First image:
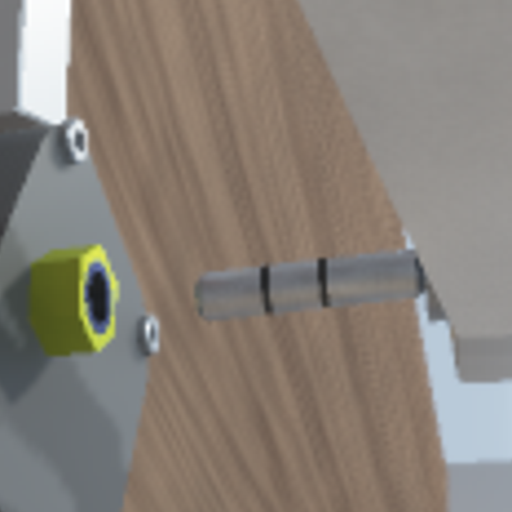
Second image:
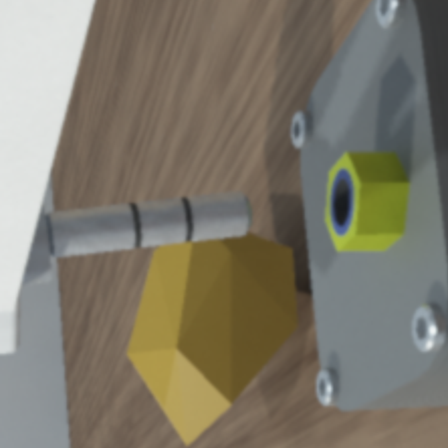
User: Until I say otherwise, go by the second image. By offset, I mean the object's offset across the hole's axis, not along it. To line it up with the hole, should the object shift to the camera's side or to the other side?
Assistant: the camera's side
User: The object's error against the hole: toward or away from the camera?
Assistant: Away
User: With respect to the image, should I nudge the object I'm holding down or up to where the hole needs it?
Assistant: up
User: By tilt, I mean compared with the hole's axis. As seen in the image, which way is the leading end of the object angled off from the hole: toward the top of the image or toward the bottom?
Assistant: top
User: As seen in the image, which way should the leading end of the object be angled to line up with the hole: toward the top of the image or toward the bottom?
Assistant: bottom
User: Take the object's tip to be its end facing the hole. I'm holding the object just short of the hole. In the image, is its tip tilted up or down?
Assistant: Up
